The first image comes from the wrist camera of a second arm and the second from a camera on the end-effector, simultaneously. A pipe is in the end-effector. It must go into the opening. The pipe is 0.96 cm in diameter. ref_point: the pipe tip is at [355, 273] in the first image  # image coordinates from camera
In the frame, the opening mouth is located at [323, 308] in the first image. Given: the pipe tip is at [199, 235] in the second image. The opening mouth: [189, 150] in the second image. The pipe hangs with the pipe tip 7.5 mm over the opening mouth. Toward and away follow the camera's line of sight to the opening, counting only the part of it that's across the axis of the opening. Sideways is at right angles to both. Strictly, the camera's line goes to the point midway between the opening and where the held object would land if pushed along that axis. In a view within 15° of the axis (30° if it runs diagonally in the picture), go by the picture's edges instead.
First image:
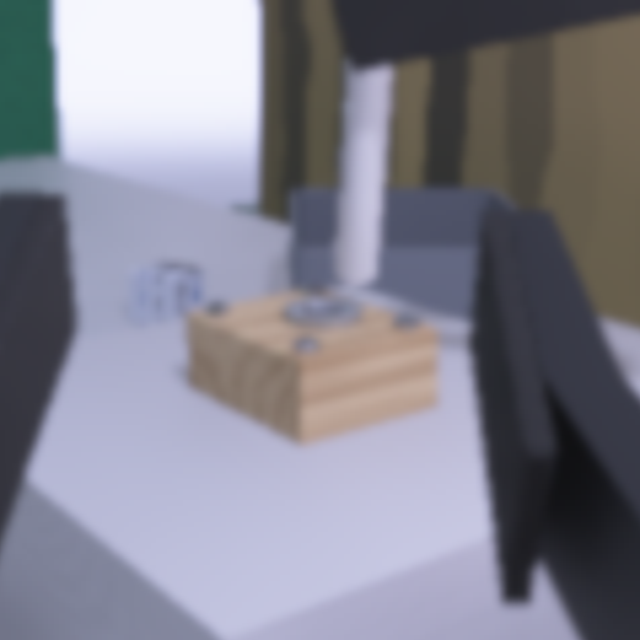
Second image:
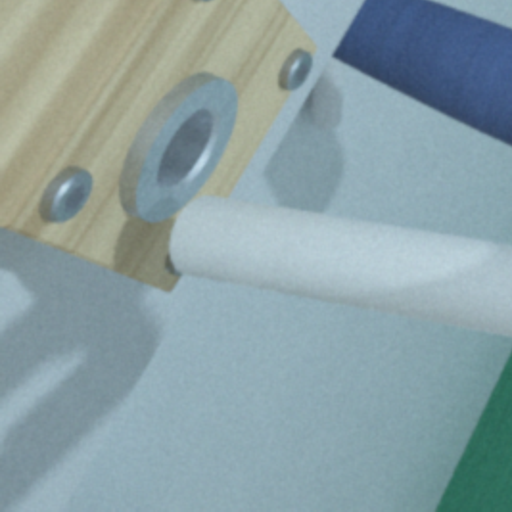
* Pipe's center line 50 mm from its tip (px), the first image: [368, 84]
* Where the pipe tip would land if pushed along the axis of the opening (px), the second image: [145, 211]

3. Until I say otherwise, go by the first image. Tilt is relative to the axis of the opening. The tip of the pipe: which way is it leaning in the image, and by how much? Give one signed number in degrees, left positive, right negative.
3°

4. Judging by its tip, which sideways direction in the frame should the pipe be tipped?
Right
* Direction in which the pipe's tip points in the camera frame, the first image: [-0.04, 0.86, 0.52]
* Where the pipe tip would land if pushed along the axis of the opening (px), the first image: [355, 303]
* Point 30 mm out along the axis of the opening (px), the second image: [401, 243]
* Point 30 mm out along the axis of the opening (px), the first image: [323, 183]
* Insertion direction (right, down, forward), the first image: [0.01, 0.98, 0.18]
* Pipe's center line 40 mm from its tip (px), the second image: [488, 286]

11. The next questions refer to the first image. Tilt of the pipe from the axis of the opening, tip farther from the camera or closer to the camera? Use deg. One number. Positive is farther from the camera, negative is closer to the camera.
21

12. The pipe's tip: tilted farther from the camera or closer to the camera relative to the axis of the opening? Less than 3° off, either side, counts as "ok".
Farther

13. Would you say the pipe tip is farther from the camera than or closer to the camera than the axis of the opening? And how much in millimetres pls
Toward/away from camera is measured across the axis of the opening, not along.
Farther, 4.3 mm

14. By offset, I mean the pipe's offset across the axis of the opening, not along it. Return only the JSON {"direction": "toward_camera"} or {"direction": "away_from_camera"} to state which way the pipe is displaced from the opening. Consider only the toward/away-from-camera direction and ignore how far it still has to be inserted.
{"direction": "away_from_camera"}
